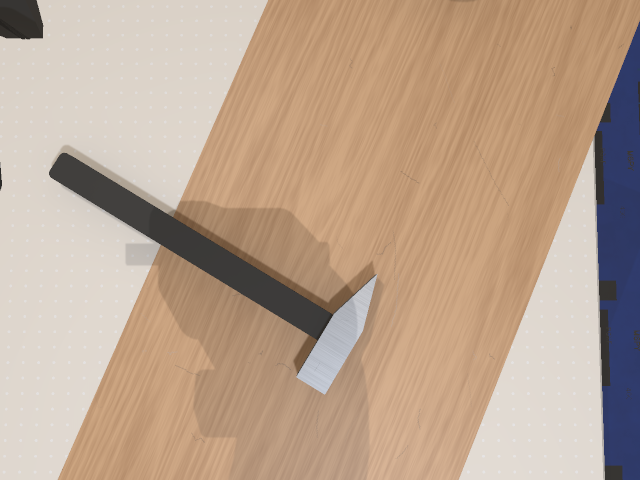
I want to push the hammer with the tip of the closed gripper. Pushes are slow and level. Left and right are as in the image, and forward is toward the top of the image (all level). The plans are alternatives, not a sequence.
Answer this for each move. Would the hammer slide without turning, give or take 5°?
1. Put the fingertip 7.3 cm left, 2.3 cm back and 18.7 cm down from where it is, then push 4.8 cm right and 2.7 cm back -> Yes.
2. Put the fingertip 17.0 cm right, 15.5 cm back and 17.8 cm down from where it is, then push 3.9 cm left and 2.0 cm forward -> Yes.
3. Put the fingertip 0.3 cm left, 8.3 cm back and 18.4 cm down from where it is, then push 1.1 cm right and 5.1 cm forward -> No.
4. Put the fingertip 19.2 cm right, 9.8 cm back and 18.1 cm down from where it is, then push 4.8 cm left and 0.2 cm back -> No.
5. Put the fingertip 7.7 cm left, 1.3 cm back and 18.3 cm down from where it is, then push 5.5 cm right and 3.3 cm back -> Yes.
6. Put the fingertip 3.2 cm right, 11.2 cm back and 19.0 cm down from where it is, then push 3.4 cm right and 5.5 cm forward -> No.
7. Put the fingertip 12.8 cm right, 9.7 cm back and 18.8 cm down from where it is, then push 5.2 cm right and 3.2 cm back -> No.
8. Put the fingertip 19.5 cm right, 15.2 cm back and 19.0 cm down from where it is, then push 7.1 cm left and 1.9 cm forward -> Yes.
